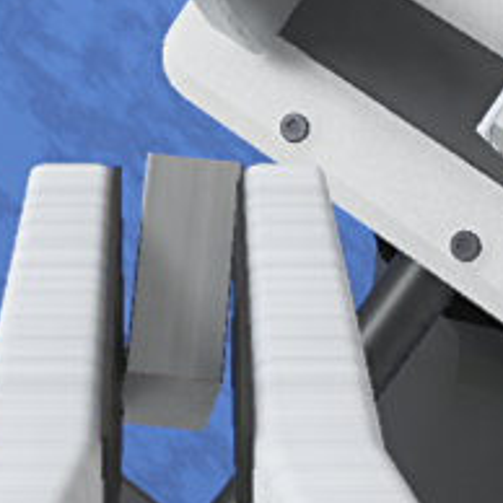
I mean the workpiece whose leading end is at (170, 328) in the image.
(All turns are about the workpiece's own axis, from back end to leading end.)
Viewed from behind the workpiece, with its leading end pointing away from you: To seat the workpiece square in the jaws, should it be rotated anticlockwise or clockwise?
Anticlockwise

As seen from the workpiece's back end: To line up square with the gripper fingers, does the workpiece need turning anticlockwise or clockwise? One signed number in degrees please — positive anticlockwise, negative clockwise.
5

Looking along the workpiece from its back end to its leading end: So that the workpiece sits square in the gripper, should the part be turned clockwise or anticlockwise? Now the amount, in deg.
Anticlockwise, 5°

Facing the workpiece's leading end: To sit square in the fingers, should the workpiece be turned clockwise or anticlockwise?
Clockwise
